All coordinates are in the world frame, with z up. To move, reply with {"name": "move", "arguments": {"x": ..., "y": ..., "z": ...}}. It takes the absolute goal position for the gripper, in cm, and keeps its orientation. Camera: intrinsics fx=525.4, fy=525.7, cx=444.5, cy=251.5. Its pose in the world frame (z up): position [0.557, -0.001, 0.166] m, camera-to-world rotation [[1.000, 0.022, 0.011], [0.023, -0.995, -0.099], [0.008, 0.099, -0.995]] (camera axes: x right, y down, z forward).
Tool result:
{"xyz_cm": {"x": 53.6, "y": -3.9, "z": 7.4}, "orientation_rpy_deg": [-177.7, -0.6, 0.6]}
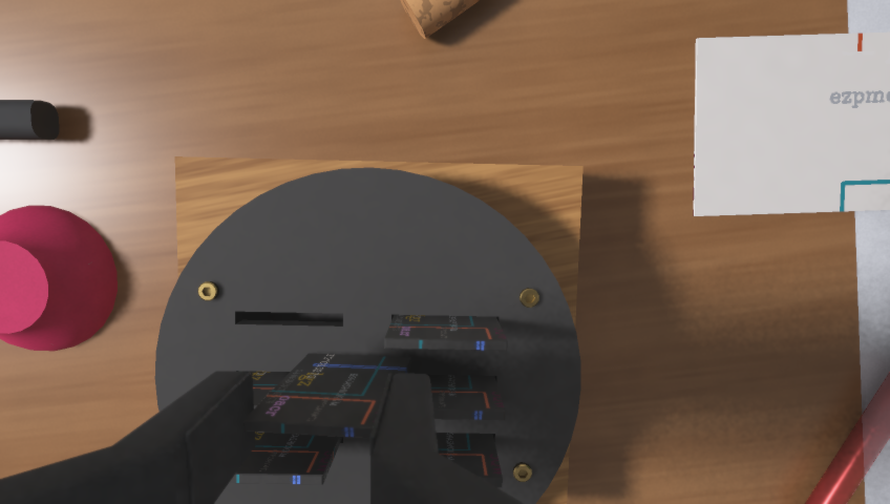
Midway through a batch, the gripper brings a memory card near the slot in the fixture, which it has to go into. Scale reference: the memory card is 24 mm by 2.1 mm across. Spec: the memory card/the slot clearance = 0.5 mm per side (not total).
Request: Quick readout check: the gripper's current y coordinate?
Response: -3.9 cm
